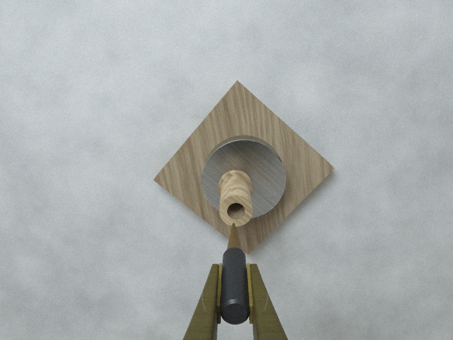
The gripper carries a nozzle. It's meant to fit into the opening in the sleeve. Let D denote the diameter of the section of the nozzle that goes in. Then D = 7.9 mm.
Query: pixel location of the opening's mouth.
(236, 211)
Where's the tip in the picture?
(233, 224)
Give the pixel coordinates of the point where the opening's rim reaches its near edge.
(235, 202)
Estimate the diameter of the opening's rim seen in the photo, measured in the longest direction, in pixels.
18 px
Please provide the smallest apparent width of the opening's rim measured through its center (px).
16 px
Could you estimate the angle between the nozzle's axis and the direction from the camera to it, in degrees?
23 degrees
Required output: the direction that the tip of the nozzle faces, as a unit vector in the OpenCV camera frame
[0.01, -0.25, 0.97]
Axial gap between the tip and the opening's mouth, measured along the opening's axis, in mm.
10.9 mm
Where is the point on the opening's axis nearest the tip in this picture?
(236, 219)
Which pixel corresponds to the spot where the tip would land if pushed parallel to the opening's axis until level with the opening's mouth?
(233, 216)
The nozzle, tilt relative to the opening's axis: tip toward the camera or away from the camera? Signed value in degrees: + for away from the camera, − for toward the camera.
2
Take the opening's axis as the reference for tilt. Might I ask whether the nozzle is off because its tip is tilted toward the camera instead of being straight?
No
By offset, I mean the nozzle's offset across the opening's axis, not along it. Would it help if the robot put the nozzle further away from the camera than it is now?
No
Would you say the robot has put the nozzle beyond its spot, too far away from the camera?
Yes
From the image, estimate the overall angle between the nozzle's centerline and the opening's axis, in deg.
2 degrees
